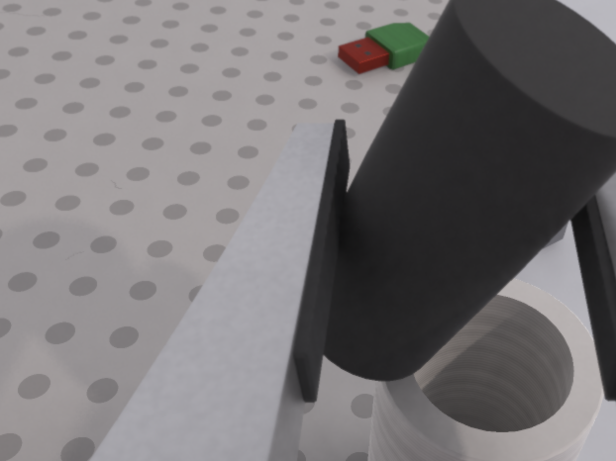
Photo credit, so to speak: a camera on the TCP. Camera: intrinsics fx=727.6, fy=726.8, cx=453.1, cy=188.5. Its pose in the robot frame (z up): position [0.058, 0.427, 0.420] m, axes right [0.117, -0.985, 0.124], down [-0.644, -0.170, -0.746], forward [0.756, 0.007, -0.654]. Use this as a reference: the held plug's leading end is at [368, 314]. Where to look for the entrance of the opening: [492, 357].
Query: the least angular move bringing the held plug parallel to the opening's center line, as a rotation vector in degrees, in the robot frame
[-21, -2, 0]
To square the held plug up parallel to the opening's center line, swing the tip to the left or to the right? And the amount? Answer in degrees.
right, 21 degrees
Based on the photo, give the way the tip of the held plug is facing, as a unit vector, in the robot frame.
[-0.04, 0.36, -0.93]
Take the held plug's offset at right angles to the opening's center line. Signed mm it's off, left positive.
17 mm
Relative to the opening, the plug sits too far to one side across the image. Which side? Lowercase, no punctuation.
left
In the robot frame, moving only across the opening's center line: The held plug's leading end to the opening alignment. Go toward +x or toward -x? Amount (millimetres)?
+x, 1 mm
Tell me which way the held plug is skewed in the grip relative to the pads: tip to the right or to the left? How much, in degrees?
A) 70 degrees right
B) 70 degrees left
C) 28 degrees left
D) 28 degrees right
C
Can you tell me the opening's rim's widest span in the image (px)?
166 px
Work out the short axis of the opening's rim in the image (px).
135 px
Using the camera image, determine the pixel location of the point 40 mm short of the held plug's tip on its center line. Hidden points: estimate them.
[534, 87]
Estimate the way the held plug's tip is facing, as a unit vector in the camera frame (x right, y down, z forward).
[-0.48, 0.66, 0.58]
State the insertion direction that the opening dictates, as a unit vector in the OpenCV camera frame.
[-0.12, 0.75, 0.65]
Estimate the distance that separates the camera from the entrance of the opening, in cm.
10.2 cm
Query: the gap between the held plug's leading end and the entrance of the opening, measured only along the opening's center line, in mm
5 mm
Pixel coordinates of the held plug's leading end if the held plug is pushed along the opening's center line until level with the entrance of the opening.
[366, 340]
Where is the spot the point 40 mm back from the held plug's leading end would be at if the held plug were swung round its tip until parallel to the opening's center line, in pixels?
[389, 46]
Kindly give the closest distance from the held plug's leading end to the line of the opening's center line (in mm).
17 mm
